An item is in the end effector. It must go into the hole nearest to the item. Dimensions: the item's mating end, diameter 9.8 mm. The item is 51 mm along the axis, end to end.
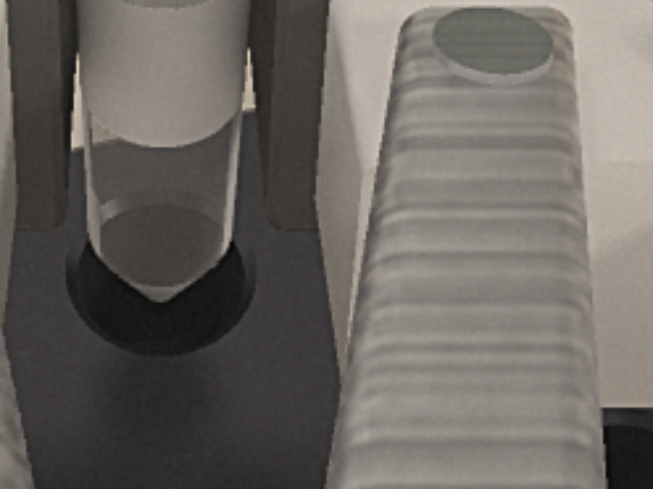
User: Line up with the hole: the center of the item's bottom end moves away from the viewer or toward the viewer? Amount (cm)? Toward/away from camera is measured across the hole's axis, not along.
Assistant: 0.36 cm away
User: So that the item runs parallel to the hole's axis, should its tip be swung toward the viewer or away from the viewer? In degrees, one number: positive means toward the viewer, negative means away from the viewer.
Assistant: 1
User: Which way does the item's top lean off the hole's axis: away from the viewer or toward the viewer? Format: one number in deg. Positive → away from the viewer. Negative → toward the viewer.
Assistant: -1
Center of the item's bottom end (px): (159, 286)
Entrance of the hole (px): (161, 268)
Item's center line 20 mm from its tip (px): (161, 126)
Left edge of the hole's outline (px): (77, 267)
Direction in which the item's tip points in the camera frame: [0.00, 0.67, 0.74]
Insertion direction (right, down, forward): [0.00, 0.69, 0.73]
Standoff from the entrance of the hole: 0.36 cm
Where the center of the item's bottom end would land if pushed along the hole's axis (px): (159, 311)
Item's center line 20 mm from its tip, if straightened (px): (161, 120)
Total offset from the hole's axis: 0.36 cm
